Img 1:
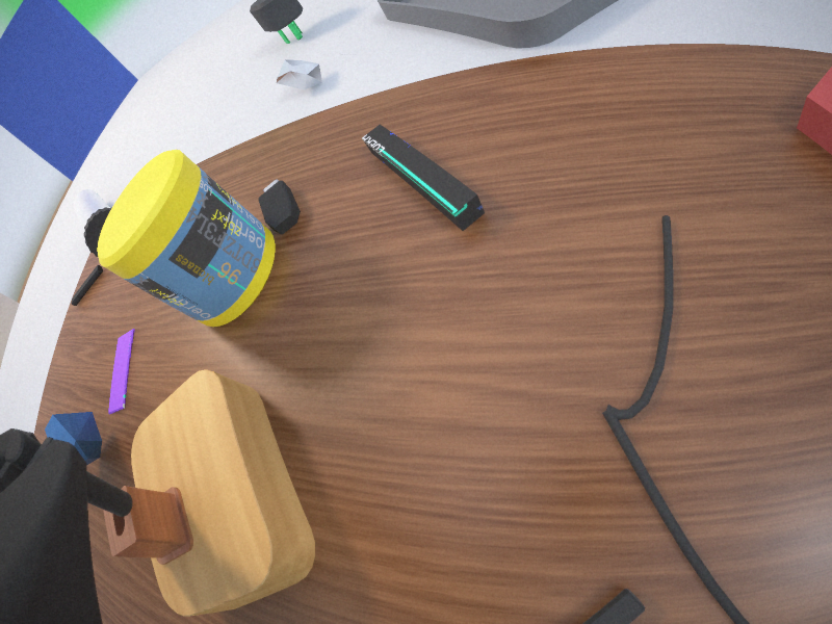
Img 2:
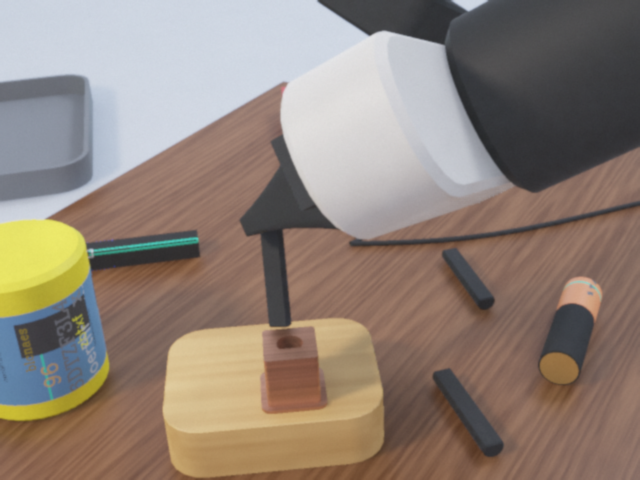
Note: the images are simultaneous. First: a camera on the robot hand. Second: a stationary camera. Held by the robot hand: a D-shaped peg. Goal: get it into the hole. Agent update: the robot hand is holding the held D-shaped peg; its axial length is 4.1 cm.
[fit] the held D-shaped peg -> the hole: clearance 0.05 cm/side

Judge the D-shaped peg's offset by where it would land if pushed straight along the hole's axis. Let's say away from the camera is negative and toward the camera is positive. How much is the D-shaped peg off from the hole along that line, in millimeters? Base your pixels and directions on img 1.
+6.0 mm

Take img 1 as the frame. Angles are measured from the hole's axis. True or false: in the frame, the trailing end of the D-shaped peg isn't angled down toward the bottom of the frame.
True

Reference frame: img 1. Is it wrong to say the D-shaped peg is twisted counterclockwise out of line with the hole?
Yes

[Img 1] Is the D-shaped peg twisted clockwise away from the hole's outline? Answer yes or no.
Yes

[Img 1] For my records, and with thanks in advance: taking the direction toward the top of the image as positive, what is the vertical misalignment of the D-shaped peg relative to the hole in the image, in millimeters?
+5.1 mm

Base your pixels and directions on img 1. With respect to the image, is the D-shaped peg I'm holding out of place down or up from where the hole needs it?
up

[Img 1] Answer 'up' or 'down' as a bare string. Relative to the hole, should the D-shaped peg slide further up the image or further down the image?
down

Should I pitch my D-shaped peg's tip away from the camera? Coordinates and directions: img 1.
No.

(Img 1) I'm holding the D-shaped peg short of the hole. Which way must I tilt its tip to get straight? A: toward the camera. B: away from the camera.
A
